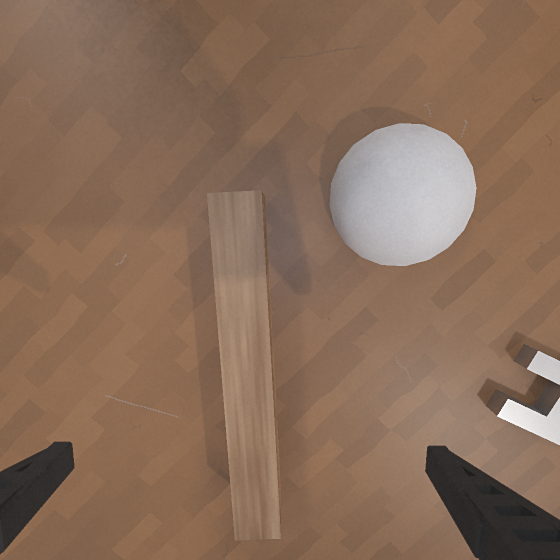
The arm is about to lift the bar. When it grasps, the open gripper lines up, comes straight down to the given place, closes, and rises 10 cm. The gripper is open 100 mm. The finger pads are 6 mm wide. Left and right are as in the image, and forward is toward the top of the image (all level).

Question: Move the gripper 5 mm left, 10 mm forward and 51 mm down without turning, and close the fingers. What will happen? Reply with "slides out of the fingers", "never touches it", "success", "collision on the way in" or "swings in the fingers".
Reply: success

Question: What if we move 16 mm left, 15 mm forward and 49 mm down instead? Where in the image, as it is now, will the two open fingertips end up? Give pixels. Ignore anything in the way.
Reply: (100, 344) and (341, 347)

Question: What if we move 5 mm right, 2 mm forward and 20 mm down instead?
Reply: (122, 409) and (415, 412)

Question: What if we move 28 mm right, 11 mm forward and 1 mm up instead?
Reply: (169, 419) and (531, 423)

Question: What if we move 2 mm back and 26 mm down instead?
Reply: (117, 413) and (395, 415)

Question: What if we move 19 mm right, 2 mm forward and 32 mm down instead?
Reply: (175, 394) and (443, 397)

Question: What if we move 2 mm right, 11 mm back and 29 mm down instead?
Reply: (129, 430) and (397, 432)
